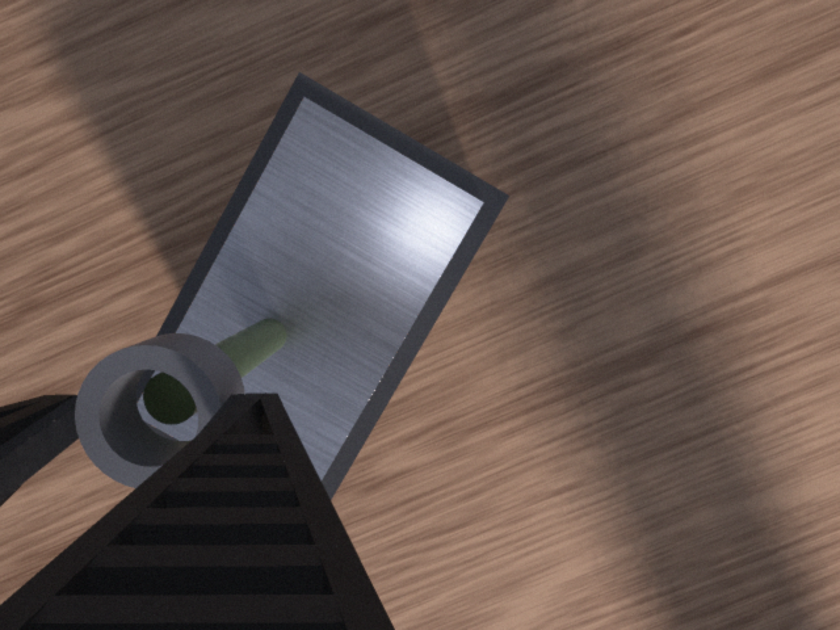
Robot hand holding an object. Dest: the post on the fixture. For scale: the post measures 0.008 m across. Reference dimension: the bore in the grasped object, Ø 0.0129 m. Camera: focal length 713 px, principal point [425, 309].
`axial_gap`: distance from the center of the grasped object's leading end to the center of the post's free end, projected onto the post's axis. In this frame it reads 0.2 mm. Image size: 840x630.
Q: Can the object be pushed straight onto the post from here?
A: Yes. It's lined up and straight, so guide it straight on.
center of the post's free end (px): [170, 398]
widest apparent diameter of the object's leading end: 133 px
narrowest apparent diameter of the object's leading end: 126 px
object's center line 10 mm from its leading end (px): [153, 415]
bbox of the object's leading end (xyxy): [114, 333, 245, 461]
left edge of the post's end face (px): [143, 398]
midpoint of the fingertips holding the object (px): [162, 410]
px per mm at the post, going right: 6.8
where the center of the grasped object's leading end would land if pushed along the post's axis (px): [180, 397]
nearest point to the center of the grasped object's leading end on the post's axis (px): [169, 398]
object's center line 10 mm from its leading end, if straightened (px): [153, 415]
